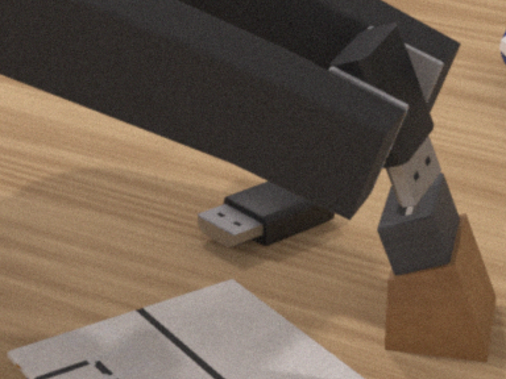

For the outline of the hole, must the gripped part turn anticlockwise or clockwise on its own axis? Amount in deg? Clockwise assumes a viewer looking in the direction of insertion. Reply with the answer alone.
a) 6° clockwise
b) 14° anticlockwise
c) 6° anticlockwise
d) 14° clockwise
b
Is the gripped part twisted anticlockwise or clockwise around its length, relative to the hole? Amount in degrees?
14° clockwise
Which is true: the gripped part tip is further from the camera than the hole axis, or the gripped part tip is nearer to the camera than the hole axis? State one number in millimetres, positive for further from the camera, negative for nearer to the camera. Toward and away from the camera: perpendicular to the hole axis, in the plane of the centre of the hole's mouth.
-22.8
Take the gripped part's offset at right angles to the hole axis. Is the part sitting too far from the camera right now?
No
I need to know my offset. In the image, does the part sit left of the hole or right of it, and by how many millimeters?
Right of it, 2.2 mm
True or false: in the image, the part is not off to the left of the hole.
True
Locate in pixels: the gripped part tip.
[418, 190]
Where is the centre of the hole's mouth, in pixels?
[410, 199]
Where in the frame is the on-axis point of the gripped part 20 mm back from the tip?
[383, 95]
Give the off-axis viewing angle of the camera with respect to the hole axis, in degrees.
68
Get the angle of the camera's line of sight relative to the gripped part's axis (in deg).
68
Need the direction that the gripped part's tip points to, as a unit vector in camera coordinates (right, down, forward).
[0.38, 0.87, 0.32]
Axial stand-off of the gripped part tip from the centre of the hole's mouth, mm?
10.6 mm
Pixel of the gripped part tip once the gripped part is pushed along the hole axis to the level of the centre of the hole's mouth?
[436, 238]
